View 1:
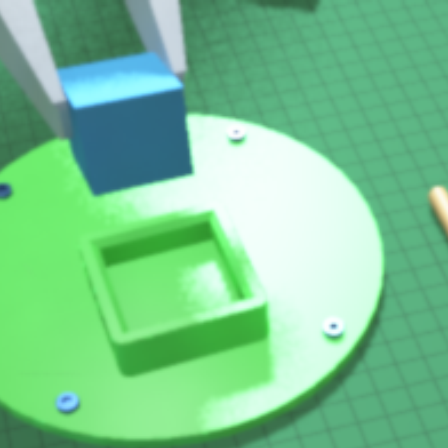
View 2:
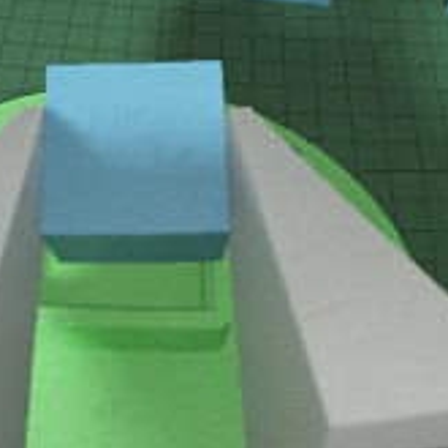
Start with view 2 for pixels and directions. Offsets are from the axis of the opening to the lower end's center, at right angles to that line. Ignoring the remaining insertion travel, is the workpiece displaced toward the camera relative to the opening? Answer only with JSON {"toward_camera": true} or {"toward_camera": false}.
{"toward_camera": true}

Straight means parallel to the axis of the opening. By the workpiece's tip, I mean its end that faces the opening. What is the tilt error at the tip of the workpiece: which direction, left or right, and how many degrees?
Right, 3°

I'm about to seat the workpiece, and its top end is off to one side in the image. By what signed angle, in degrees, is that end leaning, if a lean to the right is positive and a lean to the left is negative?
-3°

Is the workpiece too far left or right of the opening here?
right

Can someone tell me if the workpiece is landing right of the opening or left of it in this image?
It's landing right of it.

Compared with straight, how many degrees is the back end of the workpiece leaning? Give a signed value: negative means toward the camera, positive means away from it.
-15°
